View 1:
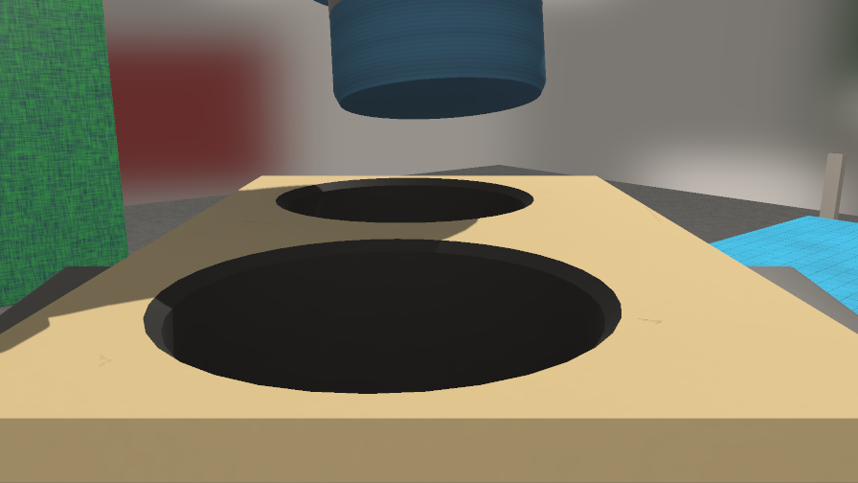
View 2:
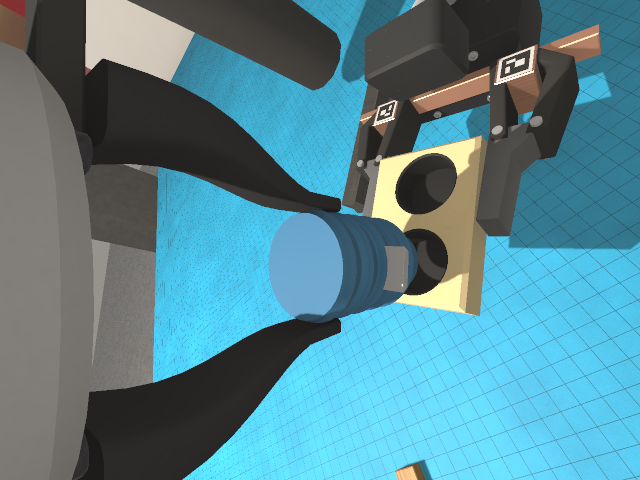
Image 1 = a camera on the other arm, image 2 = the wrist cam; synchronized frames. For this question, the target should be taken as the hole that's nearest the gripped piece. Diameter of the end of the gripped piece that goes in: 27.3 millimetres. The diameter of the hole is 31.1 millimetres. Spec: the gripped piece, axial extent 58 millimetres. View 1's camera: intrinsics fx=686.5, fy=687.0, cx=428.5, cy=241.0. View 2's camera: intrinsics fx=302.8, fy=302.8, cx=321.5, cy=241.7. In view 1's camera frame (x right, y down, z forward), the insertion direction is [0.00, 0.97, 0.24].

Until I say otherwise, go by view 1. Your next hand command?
Tilt the gripped piece's back end 3° to the right and 13° nearer to the camera, pivoting on its leading end. Move the gripped piece 4.5 mm to the left and 2.5 mm nearer to the camera. Then push it straight in.
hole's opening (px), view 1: (405, 196)
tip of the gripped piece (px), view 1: (440, 101)
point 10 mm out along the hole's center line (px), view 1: (404, 118)
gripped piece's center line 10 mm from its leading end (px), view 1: (436, 24)
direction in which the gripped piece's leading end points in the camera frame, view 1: [0.05, 1.00, 0.00]
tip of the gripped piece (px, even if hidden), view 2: (391, 260)
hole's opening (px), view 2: (414, 261)
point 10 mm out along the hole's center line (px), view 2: (403, 256)
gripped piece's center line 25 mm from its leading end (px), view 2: (360, 262)
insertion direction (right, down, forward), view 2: [0.69, 0.25, 0.68]
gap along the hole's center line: 12.0 mm
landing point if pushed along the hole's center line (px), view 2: (405, 265)
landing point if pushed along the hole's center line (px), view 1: (439, 193)
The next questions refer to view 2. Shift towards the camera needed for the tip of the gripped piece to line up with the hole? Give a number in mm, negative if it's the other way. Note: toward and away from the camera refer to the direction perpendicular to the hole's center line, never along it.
+3.6
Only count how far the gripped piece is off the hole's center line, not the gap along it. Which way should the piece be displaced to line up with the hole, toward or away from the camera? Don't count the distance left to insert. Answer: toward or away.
toward
